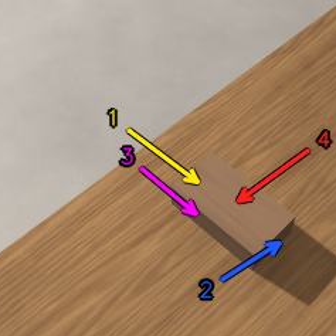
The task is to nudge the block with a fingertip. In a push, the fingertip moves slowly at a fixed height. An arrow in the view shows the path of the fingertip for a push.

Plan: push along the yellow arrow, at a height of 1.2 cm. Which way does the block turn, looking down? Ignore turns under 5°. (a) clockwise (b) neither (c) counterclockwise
b
